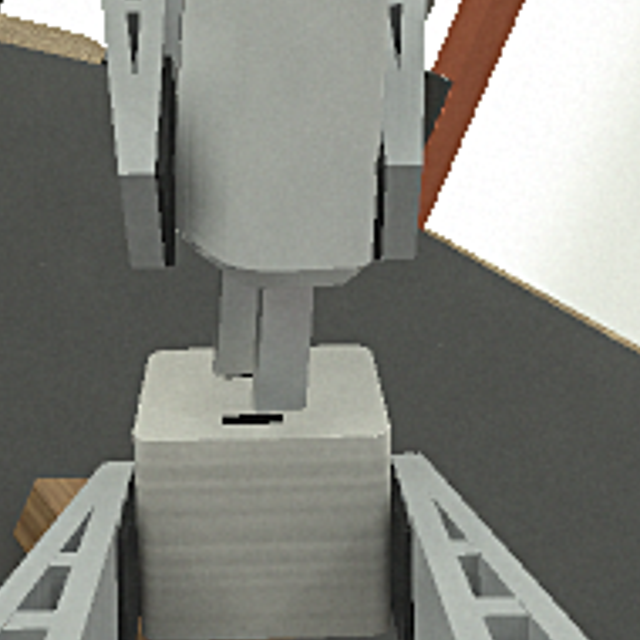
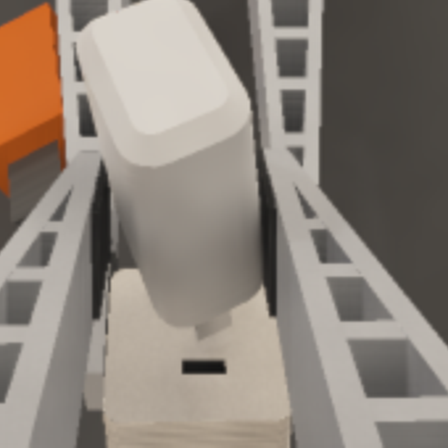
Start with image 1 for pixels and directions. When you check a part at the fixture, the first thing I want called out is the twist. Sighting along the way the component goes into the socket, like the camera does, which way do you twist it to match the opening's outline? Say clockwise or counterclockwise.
clockwise
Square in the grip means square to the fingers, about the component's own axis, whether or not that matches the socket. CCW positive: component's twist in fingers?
+22°
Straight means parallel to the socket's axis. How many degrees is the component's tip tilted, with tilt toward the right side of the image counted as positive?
-5°
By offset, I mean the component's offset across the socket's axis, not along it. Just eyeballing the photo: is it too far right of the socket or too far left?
It's too far right.
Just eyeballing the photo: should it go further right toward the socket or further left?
It should go further left.
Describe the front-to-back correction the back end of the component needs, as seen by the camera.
Leaning toward the camera
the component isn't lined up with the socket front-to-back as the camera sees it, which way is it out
forward, toward the camera
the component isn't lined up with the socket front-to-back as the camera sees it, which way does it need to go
back, away from the camera
